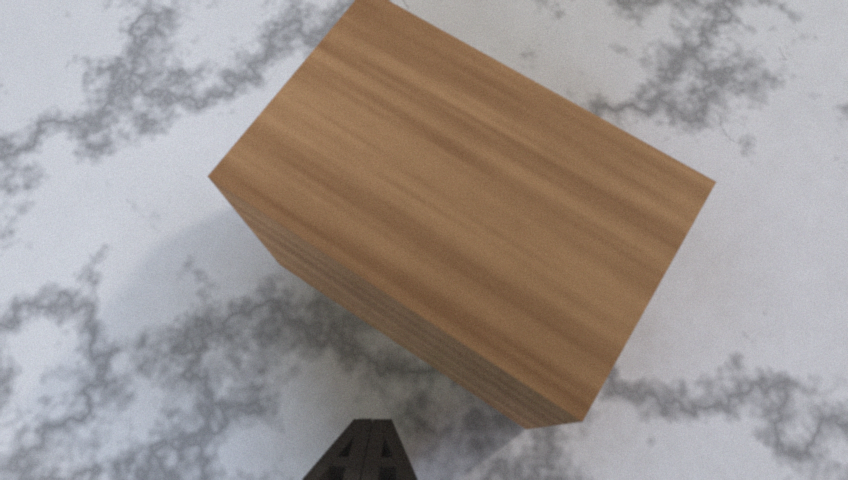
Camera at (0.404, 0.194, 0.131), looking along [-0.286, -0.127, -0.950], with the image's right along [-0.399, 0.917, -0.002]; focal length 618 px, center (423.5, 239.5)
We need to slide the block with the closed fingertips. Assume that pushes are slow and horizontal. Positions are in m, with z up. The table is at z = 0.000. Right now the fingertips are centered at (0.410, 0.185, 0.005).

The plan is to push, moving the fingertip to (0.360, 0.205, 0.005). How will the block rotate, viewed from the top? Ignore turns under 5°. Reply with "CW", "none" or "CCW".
CCW
